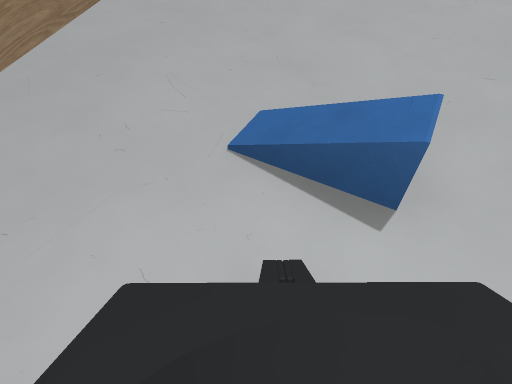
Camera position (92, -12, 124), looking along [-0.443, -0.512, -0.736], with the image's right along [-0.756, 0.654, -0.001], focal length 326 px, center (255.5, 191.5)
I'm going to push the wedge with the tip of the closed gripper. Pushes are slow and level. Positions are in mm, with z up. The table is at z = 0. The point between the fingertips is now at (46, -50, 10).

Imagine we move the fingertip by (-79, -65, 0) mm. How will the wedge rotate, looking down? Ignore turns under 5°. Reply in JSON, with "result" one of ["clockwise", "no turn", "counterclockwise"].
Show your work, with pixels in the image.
The push goes from (282, 281) to (301, 124).
In the image, it goes mostly up.
The center of mass is at (347, 143). Projected to the push's height, it's at (345, 150).
The push's line passes left of the center of mass.
Pushing up, left of the center of mass, turns it clockwise.
Answer: {"result": "clockwise"}

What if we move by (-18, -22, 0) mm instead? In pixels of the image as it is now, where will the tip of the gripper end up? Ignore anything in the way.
(276, 222)

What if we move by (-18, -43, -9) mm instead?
(245, 207)

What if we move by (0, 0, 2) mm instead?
(282, 279)

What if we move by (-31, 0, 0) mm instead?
(335, 237)

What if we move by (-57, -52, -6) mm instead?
(290, 158)
